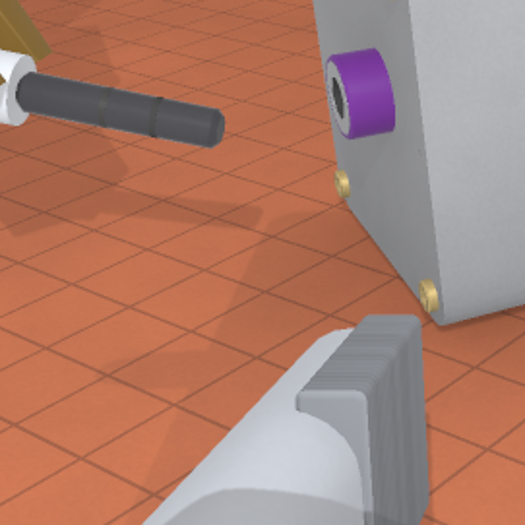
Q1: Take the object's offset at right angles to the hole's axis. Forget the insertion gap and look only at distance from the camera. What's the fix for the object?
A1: Move it away from the camera.

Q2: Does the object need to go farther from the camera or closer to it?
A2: Farther from the camera, by 4 mm.

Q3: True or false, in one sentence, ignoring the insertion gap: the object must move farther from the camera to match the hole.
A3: True, it must move farther from the camera.

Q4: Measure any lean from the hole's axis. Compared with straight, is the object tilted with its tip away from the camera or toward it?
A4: It's tilted with its tip toward the camera.

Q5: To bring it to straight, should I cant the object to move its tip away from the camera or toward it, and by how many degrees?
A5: Tip away from the camera, 22°

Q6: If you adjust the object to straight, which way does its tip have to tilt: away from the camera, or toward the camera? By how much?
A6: Away from the camera, 22 degrees

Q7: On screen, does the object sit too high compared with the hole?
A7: No

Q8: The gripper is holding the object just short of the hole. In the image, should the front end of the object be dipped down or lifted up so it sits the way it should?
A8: up

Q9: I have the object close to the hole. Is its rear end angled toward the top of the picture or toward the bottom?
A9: Top
